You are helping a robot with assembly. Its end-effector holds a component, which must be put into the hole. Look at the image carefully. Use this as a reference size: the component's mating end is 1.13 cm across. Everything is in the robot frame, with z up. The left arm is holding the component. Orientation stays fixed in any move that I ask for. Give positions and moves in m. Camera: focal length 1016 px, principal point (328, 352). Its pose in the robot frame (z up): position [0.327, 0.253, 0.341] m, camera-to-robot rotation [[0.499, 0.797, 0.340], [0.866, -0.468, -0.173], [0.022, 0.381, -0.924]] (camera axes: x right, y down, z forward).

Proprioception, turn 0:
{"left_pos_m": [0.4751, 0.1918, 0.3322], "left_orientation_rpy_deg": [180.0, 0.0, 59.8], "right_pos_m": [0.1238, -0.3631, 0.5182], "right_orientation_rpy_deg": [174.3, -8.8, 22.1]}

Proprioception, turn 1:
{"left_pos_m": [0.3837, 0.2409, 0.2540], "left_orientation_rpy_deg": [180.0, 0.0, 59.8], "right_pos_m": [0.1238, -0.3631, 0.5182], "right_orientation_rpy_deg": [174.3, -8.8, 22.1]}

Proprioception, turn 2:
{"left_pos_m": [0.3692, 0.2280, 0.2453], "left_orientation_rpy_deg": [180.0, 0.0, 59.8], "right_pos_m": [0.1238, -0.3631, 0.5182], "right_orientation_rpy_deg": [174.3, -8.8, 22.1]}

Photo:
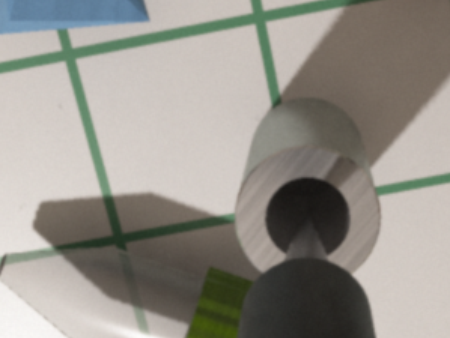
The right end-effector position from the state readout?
[0.1238, -0.3631, 0.5182]

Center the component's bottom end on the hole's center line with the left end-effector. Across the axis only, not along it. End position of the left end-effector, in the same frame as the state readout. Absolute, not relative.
[0.3702, 0.2278, 0.2453]
